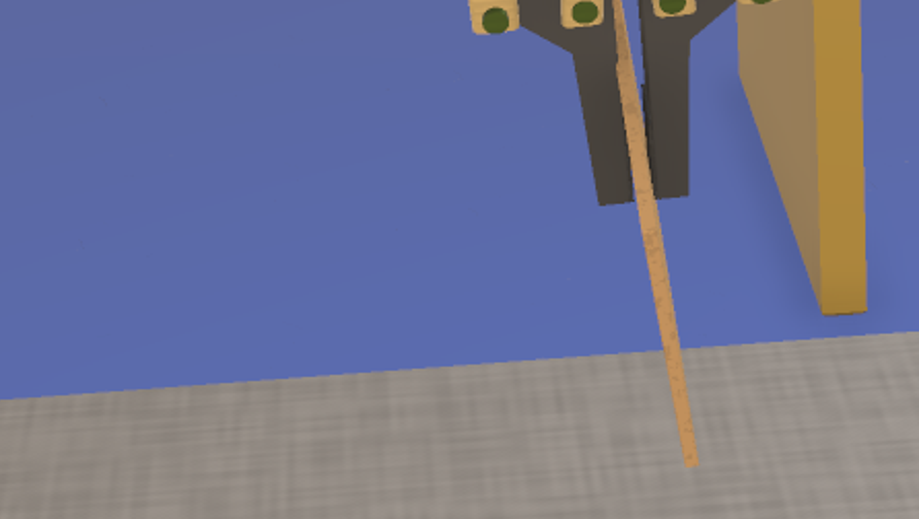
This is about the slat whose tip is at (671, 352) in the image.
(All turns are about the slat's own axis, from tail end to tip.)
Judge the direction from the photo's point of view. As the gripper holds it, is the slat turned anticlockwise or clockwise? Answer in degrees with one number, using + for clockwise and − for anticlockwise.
-4

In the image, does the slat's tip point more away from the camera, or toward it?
Toward
